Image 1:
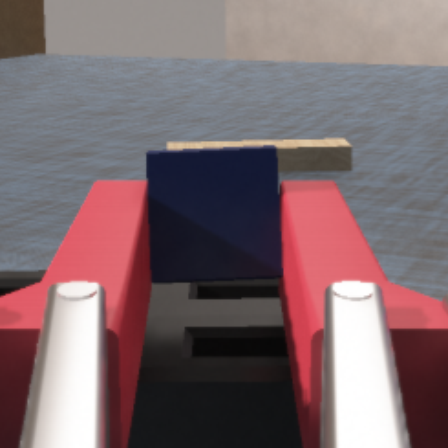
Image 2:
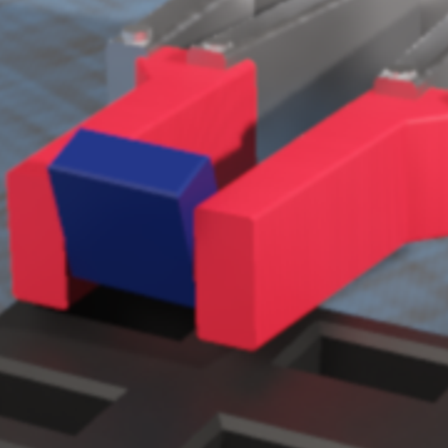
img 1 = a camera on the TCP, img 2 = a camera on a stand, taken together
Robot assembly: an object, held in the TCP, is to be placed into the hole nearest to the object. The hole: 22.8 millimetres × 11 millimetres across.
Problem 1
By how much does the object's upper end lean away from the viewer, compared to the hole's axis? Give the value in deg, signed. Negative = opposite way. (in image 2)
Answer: -13

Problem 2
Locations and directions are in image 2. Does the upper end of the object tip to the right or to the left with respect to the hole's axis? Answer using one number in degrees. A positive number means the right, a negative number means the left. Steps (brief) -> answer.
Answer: Bottom at (151, 273)
20 mm back along its center line: (128, 167)
If it were straight, that would be at (142, 148)
The difference has a component of 14.7 px to the left
At about 7.16 px/mm, that's 14.7 / 7.16 = 2.1 mm
Its upper end leans asin(2.1 / 20) = 6° that way, so its bottom points to the right
=> -6

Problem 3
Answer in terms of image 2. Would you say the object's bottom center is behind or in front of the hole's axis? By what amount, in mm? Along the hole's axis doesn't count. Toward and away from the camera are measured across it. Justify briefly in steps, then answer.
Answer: Image 2: bottom at (151, 273), hole at (130, 303)
Image 1: bottom at (217, 279), hole at (262, 341)
Let g be the gap along the axis, d the offset away from image 2's camera, and s the offset to the right in image 2
s ≈ 3.4 mm
In image 2 it looks 4.0 mm out along the axis: 0.88 g + 0.48 d = 4.0
In image 1 it looks 9.9 mm out along the axis: 0.94 g - 0.29 d - 0.2 s = 9.9
Solving: g = 8.8 mm, d = -7.9 mm
=> In front, 7.9 mm
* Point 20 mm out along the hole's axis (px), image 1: (261, 220)
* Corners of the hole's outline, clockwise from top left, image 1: (192, 329), (329, 328), (336, 353), (190, 354)
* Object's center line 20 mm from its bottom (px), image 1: (211, 158)
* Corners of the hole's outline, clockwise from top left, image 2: (46, 304), (85, 272), (215, 302), (177, 335)
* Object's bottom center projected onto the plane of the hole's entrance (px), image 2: (155, 327)
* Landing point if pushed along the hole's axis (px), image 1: (217, 331)
